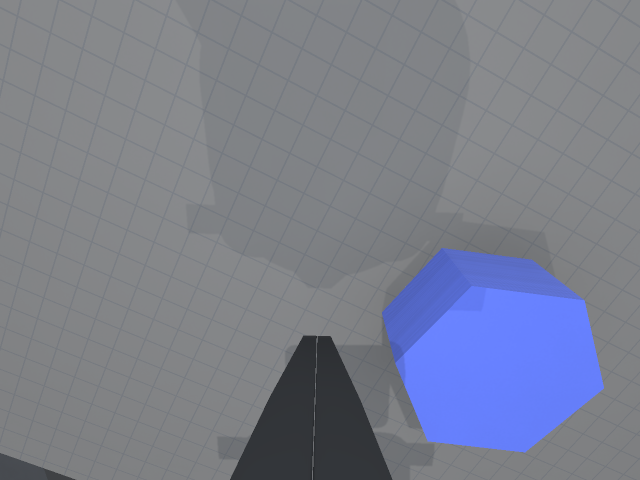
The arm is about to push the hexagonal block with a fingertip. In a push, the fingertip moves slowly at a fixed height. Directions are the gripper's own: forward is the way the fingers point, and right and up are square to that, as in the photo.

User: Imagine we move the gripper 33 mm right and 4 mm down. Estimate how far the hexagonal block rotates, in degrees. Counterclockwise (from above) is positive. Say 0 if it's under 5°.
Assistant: 0

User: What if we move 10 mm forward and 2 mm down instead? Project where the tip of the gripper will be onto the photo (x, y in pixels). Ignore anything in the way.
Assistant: (317, 330)

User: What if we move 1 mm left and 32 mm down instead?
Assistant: (312, 421)
